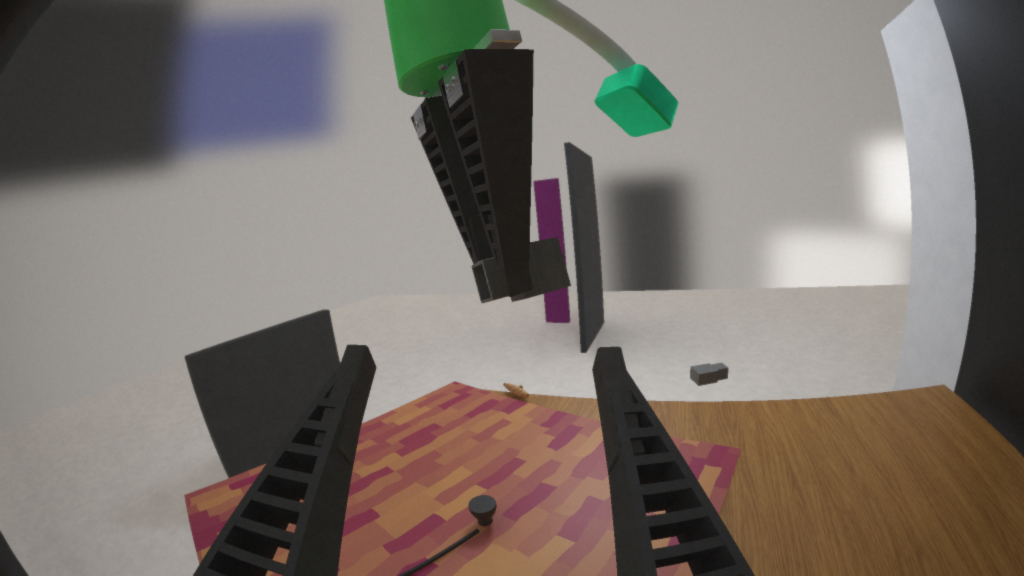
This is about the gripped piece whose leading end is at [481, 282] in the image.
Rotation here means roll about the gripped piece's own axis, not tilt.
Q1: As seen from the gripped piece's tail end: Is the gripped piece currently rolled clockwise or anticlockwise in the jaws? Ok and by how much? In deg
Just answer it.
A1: 14 degrees clockwise

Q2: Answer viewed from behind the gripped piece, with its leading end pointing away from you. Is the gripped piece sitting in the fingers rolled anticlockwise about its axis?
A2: no

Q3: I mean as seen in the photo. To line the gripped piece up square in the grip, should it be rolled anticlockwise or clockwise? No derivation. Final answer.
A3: clockwise

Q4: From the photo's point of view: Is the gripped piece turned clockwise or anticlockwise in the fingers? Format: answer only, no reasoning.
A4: anticlockwise
